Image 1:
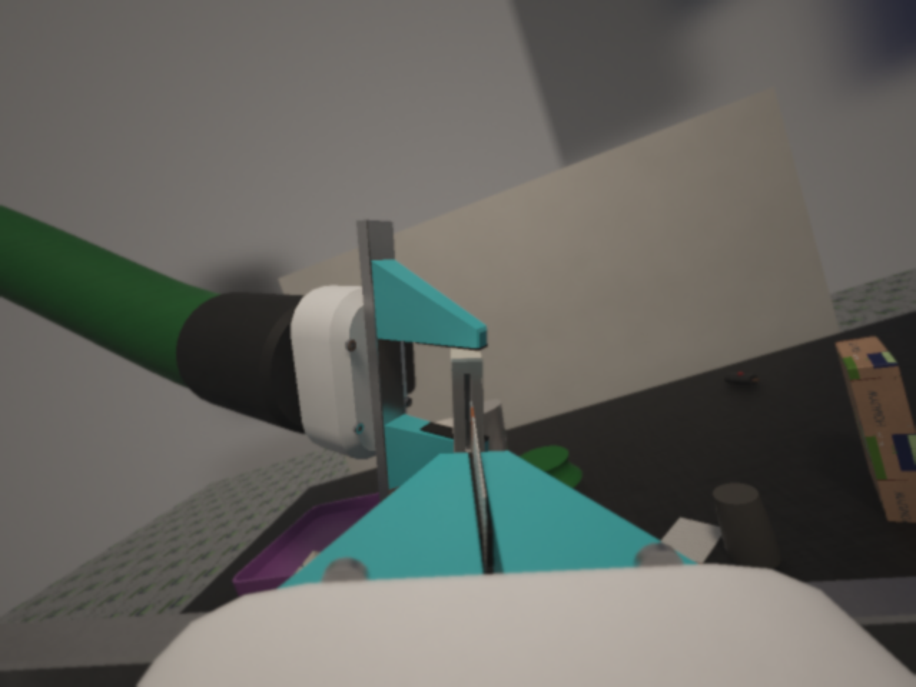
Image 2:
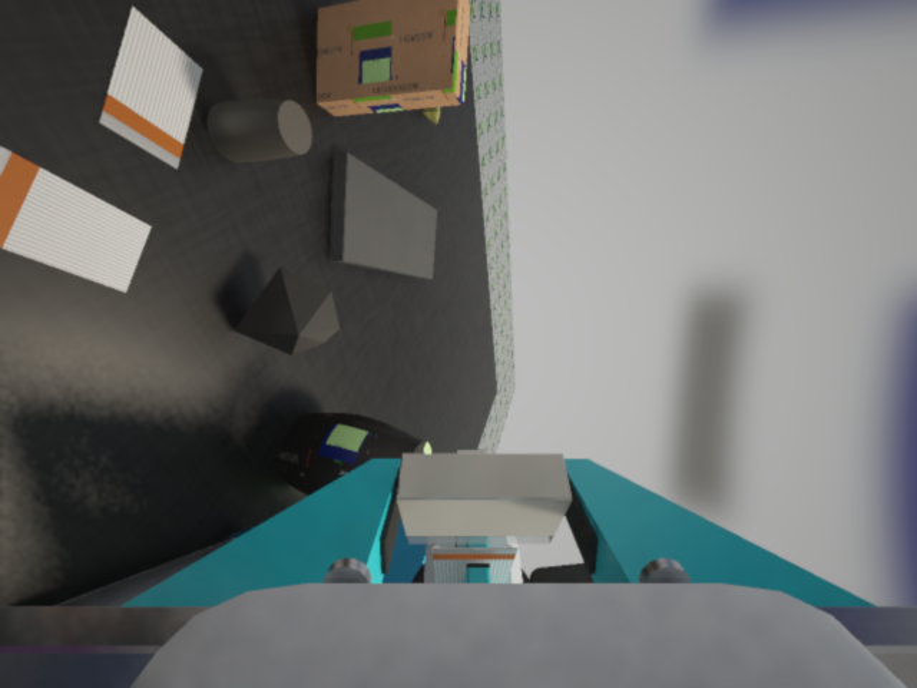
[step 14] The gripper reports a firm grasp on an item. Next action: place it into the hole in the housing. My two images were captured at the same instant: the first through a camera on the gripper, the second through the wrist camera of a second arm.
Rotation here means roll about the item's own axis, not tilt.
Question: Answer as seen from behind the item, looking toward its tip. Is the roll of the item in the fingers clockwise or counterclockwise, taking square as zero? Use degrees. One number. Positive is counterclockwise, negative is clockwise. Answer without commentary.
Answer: 0
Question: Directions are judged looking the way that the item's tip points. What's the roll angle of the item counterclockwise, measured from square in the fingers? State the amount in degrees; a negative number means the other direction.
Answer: 0
